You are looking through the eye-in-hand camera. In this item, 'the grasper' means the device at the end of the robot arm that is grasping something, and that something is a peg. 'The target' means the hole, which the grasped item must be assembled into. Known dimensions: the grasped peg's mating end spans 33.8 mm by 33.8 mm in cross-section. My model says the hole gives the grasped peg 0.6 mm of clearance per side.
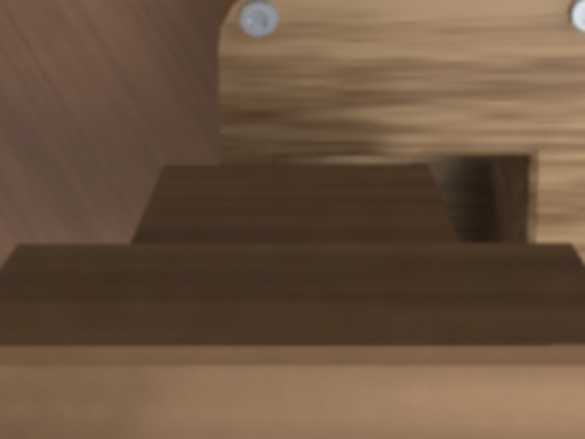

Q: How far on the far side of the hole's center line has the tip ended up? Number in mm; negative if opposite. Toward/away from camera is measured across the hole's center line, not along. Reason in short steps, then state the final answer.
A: Tip at [297, 291], hole at [403, 273]
Gap along the axis ≈ 14.2 mm
Pushed straight in, it lands at [295, 238]
Its miss has a component of 45.1 px toward the camera
Scale that way ≈ 6.52 px/mm
Offset = 45.1 / 6.52 = 6.9 mm
Answer: -6.9
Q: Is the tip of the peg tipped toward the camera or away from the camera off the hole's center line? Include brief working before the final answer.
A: If it were straight, the peg would be seen about 30° from end-on
It's seen about 18° from end-on
Its back end leans 30 - 18 = 12° toward the camera, so its tip points away from the camera
Answer: away
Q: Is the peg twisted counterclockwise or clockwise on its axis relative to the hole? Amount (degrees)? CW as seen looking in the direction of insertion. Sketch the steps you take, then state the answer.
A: Across its tip, its midline runs from [176, 291] to [419, 291]
Matched to the hole, that would run from [176, 291] to [419, 291]
So it's rolled about 0°
Answer: 0°
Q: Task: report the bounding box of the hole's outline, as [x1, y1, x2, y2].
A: [276, 157, 531, 385]
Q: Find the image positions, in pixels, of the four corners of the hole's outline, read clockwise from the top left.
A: [276, 159], [531, 157], [524, 383], [280, 385]
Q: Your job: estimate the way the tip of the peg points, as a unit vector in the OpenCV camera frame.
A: [0.04, -0.03, 1.00]
